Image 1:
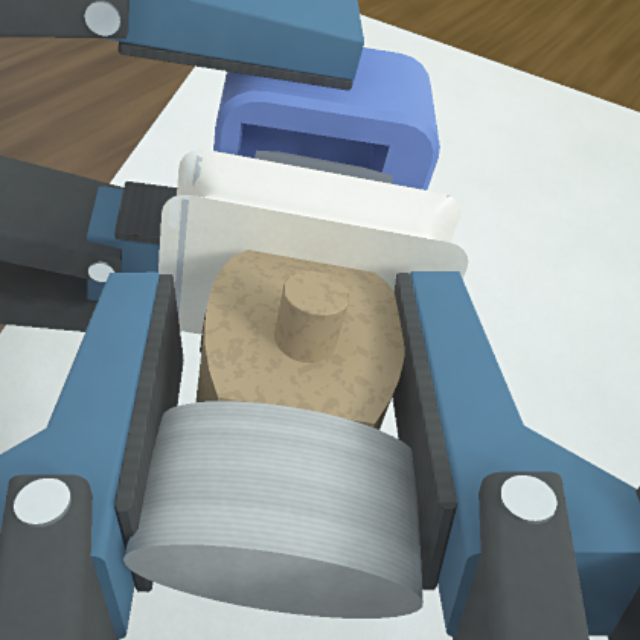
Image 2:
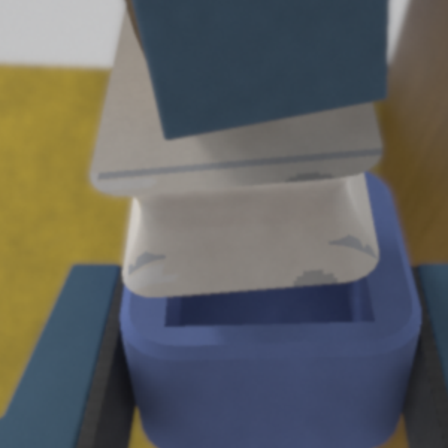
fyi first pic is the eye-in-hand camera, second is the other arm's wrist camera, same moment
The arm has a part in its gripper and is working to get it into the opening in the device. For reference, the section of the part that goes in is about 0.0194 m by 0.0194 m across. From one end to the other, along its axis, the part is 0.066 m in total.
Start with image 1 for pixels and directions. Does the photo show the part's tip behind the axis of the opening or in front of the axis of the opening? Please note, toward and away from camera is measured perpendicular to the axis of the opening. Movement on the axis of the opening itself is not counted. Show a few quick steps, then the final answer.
Image 1: leading end at (314, 195), opening at (303, 194)
Image 2: leading end at (258, 239), opening at (266, 255)
Let g be the gap along the axis, d the offset away from image 1's camera, and s the offset to the right in image 1
s ≈ 1.7 mm
In image 1 it looks 0.1 mm out along the axis: 0.61 g + 0.79 d - 0.01 s = 0.1
In image 2 it looks -0.9 mm across the axis (right is positive): 0.99 d - 0.16 s = -0.9
Solving: g = 1.0 mm, d = -0.6 mm
Answer: In front

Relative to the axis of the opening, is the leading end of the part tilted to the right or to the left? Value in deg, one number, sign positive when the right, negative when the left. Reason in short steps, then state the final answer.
Leading end at (314, 195)
50 mm back along its center line: (288, 447)
If it were straight, that would be at (301, 473)
The difference has a component of 14.8 px to the left
At about 9.19 px/mm, that's 14.8 / 9.19 = 1.6 mm
Its rear end leans asin(1.6 / 50) = 2° that way, so its leading end points to the right
Answer: 2

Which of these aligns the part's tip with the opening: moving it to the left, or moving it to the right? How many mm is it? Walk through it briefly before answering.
Leading end at (314, 195), opening at (303, 194)
Gap along the axis ≈ 1.0 mm
Pushed straight in, it lands at (314, 191)
Its miss has a component of 10.6 px to the right
Scale that way ≈ 6.36 px/mm
Offset = 10.6 / 6.36 = 1.7 mm
Answer: Left, 1.7 mm

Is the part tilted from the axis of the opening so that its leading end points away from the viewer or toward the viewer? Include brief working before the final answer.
If it were straight, the part would be seen about 38° from end-on
It's seen about 32° from end-on
Its rear end leans 38 - 32 = 6° toward the viewer, so its leading end points away from the viewer
Answer: Away

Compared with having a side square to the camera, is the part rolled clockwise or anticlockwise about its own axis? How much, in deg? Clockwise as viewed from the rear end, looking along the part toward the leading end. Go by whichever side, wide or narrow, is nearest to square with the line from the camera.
Clockwise, 5°

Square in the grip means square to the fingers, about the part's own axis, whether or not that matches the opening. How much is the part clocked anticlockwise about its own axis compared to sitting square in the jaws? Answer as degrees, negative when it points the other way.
-9
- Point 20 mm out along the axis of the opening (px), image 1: (298, 282)
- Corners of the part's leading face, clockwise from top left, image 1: (280, 152), (363, 167), (345, 234), (268, 220)
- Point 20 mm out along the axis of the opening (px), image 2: (266, 97)
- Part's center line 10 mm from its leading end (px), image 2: (249, 170)
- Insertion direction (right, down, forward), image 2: [0.00, 0.70, 0.71]
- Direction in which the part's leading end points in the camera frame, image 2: [0.08, 0.66, 0.74]
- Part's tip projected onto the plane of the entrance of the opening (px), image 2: (258, 246)

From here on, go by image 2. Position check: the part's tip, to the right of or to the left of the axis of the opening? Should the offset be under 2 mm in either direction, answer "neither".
neither
